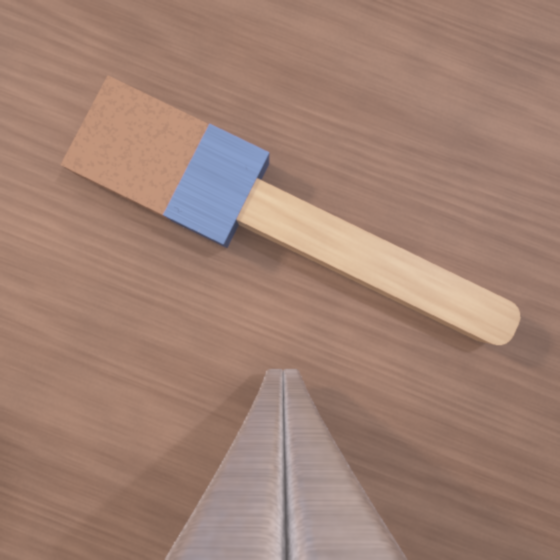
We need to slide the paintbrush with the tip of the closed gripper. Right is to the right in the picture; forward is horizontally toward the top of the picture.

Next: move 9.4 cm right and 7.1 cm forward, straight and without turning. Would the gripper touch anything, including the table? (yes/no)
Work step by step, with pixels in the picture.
Path of the gripper's tip: (282, 375) to (515, 197)
Height above the table: 0.8 cm to 0.8 cm
After 4.8 cm, a finger hits the paintbrush at (395, 295).
Answer: yes
